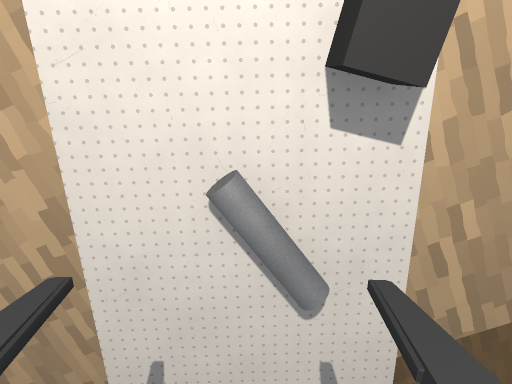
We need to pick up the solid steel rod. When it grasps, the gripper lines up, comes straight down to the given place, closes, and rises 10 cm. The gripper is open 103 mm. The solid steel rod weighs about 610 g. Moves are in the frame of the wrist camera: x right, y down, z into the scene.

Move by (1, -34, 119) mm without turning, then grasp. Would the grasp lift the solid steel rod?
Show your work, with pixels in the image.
Open fingertips: (166, 188) and (313, 190)
Their height above the table: 22 mm
Way in: clear.
The fingers overlap it by 7 mm from their tips.
They meet a corner or a slope.
That's too steep for friction to hold.
Answer: No.

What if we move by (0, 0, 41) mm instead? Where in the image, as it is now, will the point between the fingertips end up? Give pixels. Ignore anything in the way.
(230, 259)

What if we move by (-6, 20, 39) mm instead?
(217, 303)
